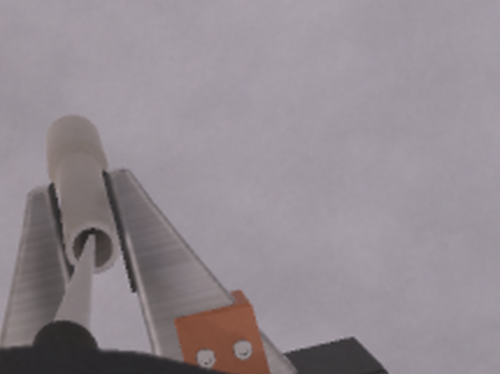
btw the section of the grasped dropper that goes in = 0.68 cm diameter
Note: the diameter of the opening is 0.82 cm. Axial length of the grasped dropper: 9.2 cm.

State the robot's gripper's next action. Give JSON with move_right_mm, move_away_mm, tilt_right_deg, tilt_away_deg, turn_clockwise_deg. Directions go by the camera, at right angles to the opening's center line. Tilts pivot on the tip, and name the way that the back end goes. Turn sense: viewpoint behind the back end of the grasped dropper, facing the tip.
{"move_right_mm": -0.2, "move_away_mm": 3.3, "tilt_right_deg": 8, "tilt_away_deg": 3, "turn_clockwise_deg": 0}
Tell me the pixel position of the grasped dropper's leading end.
x=91, y=237
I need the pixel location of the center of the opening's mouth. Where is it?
x=92, y=248
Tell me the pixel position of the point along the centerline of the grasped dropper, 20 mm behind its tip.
x=82, y=277
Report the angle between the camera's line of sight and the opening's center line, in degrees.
22
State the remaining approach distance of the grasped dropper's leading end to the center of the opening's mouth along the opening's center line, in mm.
3 mm
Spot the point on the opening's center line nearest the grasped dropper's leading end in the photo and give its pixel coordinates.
x=93, y=253
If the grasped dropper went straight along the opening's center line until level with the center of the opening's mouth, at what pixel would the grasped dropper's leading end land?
x=90, y=232
